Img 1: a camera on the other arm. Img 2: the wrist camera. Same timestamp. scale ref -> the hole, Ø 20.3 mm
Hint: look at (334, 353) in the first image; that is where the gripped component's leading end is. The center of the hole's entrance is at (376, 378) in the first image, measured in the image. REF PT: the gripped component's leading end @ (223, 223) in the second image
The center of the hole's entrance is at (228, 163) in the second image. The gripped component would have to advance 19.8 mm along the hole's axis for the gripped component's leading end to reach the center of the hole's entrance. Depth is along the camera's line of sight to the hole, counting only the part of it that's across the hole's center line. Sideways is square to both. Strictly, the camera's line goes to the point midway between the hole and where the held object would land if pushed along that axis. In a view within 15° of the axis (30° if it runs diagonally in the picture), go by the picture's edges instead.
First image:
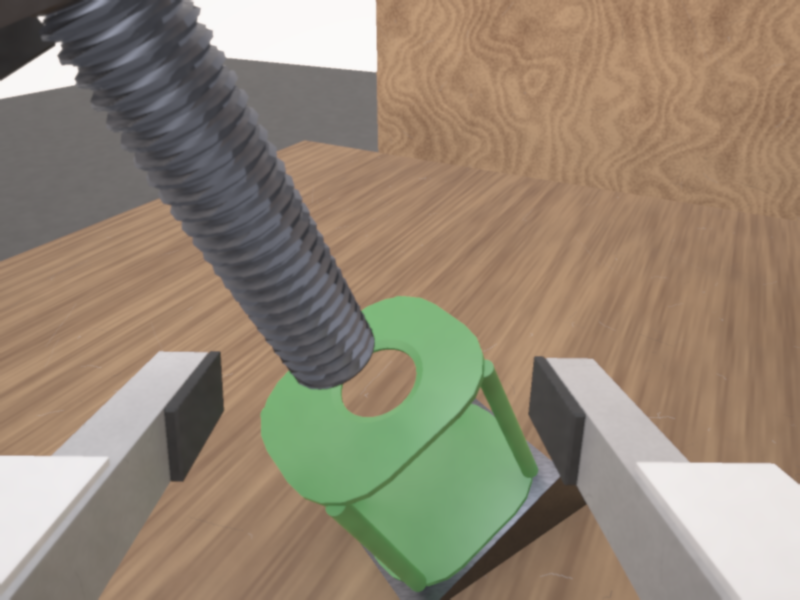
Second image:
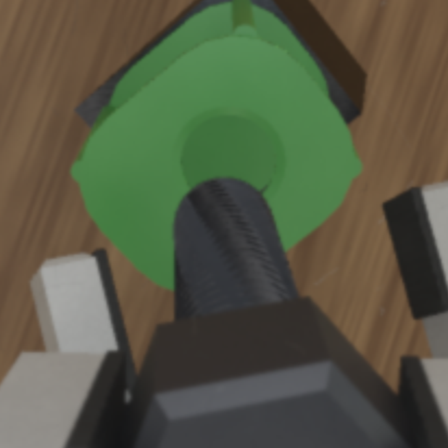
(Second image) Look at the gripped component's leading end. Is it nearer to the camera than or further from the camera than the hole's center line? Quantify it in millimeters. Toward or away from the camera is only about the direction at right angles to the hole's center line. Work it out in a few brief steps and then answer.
The second image: tip at (223, 223), hole at (228, 163)
The first image: tip at (334, 353), hole at (376, 378)
Let g be the gap along the axis, d the offset away from the second image's camera, and s the offset to the right in the second image
s ≈ -1.0 mm
In the second image it looks 11.7 mm out along the axis: 0.27 g + 0.96 d + 0.01 s = 11.7
In the first image it looks 9.6 mm out along the axis: 0.67 g - 0.63 d - 0.39 s = 9.6
Solving: g = 19.9 mm, d = 6.6 mm
Answer: further, 6.6 mm
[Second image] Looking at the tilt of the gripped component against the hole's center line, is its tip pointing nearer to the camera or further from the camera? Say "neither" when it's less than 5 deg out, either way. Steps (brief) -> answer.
Tip at (223, 223)
50 mm back along its center line: (240, 329)
If it were straight, that would be at (222, 334)
The difference has a component of 5.5 px nearer to the camera
At about 6.08 px/mm, that's 5.5 / 6.08 = 0.9 mm
Its back end leans asin(0.9 / 50) = 1° that way, so its tip points further from the camera
Answer: neither
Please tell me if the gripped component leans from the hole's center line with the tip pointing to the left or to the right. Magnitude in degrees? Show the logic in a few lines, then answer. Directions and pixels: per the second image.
Tip at (223, 223)
50 mm back along its center line: (240, 329)
If it were straight, that would be at (222, 334)
The difference has a component of 17.3 px to the right
At about 6.74 px/mm, that's 17.3 / 6.74 = 2.6 mm
Its back end leans asin(2.6 / 50) = 3° that way, so its tip points to the left
Answer: left, 3 deg
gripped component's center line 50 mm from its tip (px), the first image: (210, 160)
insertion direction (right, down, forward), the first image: [0.36, 0.65, 0.67]
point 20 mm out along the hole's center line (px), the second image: (228, 191)
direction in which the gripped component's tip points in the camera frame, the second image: [-0.12, -0.35, 0.93]
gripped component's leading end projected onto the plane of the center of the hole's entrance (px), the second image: (223, 192)
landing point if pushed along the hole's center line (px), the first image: (370, 402)
